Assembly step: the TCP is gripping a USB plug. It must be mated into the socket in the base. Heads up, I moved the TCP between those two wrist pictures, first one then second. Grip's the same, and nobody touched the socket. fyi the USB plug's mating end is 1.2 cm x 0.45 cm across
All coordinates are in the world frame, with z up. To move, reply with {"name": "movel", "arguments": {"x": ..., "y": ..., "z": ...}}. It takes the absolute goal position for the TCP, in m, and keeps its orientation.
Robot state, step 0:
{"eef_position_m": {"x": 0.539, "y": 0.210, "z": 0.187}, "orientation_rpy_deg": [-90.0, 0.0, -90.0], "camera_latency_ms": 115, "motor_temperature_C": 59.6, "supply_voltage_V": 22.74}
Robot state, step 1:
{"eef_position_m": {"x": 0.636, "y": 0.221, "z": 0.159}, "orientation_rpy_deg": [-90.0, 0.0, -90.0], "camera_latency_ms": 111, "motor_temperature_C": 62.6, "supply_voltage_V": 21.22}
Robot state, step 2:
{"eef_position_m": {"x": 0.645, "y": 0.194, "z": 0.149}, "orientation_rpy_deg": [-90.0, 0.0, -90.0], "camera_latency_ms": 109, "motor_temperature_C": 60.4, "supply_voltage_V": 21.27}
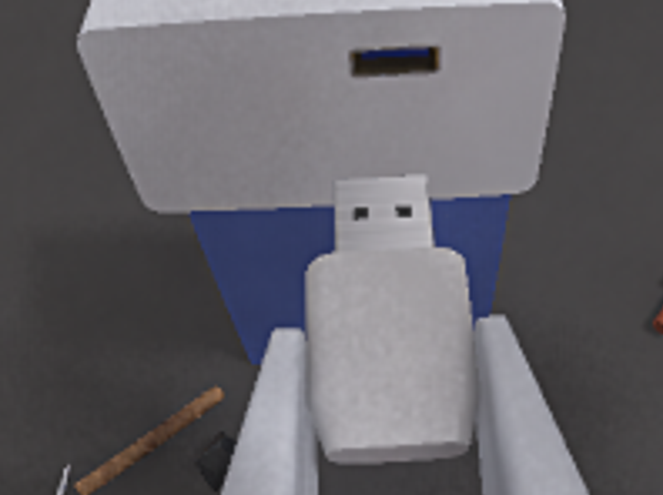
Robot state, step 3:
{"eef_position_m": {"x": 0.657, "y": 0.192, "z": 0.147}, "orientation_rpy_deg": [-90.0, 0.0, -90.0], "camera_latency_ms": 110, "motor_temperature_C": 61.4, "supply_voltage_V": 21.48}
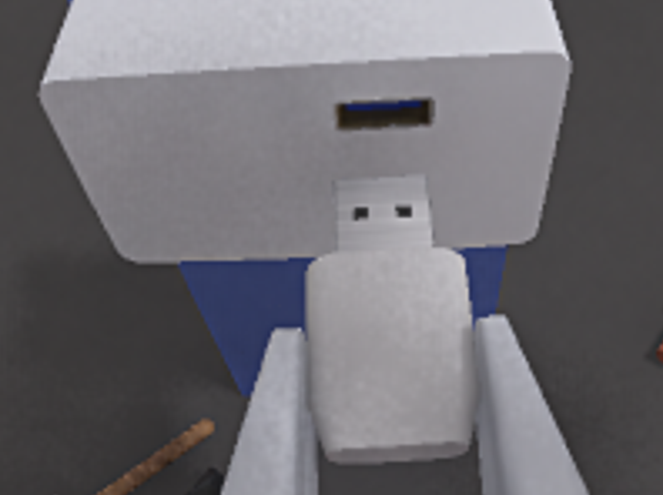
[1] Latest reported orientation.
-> [-90.0, 0.0, -90.0]

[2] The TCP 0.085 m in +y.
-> {"name": "movel", "arguments": {"x": 0.657, "y": 0.277, "z": 0.147}}
